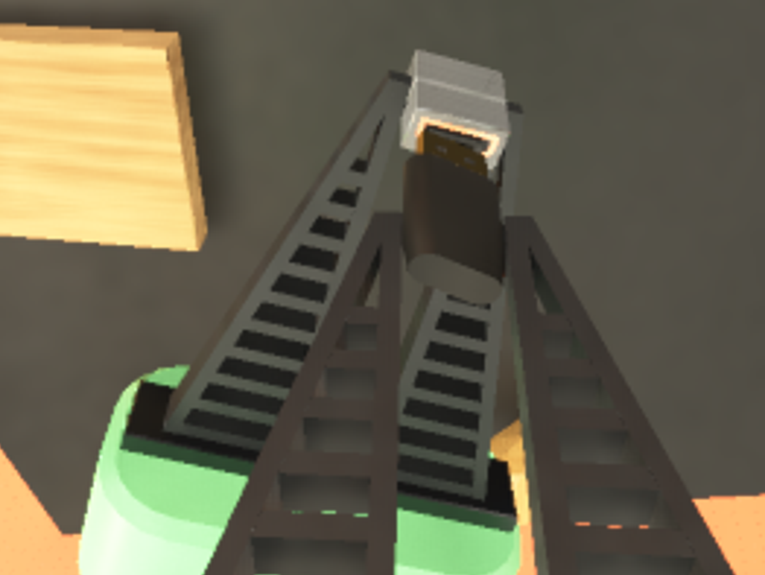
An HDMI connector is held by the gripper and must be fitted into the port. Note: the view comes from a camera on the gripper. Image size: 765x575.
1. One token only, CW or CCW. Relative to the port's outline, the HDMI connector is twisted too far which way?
CW
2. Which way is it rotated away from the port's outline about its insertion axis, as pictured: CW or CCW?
CW
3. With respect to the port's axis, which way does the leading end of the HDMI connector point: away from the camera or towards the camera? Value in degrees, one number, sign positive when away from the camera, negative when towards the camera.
0
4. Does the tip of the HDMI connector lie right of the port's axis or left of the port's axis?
left
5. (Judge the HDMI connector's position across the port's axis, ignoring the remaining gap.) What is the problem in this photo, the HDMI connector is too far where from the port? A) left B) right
A
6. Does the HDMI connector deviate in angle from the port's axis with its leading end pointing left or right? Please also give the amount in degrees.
0°
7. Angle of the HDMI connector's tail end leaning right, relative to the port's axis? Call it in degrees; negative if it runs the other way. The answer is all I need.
0
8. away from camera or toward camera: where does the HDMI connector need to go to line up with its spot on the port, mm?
away from camera, 2 mm
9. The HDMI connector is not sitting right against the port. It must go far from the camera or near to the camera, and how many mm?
Far from the camera, by 2 mm.
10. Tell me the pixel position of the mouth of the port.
[455, 140]
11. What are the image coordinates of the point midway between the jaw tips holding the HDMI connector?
[452, 224]
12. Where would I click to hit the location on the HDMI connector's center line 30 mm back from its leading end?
[454, 256]
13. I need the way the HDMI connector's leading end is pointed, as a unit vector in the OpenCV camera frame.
[0.06, -0.56, 0.82]
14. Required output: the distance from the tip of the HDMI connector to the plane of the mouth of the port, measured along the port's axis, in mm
6 mm
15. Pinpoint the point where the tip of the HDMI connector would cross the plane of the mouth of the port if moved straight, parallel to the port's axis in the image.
[448, 131]
